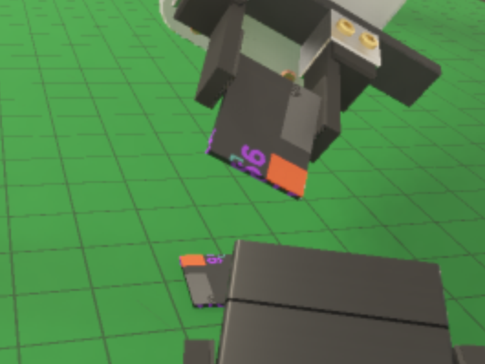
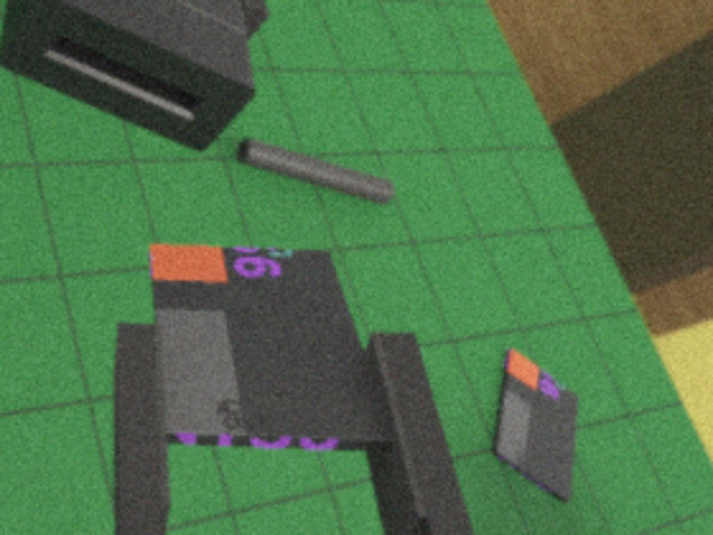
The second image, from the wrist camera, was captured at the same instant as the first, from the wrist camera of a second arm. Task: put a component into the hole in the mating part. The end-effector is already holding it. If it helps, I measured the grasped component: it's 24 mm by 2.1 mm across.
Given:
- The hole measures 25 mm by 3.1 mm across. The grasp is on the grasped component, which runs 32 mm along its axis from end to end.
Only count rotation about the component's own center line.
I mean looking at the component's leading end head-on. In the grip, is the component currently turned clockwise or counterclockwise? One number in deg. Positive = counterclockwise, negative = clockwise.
0
